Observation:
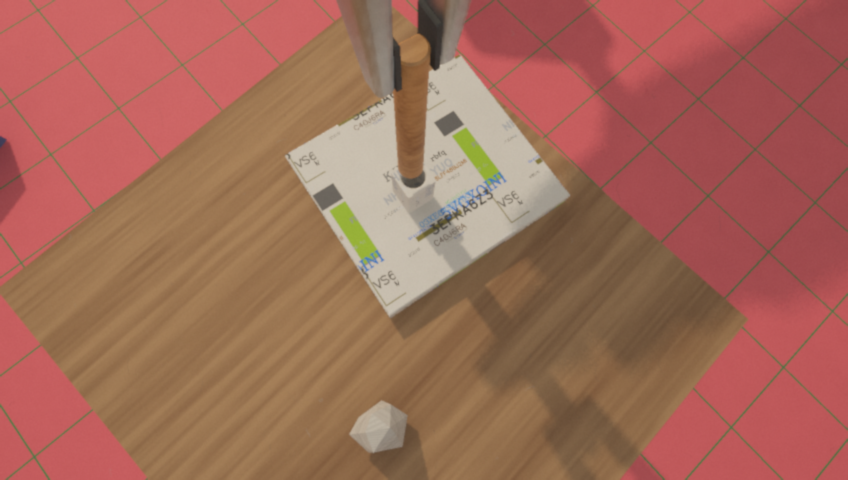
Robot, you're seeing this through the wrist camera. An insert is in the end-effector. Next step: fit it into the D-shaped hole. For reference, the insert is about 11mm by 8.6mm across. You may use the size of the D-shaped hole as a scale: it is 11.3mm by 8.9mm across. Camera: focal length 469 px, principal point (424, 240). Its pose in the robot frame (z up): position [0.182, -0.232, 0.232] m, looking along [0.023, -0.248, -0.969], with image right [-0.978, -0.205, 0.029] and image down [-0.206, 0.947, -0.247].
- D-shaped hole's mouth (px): (413, 176)
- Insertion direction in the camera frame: [-0.03, 0.25, 0.97]
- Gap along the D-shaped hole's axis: 9.2 mm
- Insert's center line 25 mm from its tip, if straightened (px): (410, 141)
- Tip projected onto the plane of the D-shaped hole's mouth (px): (410, 175)
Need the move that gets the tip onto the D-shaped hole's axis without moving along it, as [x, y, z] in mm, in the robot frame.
[-1.3, 0.2, 0.0]
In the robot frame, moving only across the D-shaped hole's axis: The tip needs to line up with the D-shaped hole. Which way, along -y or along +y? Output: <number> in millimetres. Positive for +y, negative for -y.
+0.2
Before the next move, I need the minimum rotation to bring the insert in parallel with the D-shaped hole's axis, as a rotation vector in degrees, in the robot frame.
[-1, 0, 0]
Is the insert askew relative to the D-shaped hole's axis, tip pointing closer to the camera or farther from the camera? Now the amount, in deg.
1° closer
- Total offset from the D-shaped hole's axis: 1.3 mm
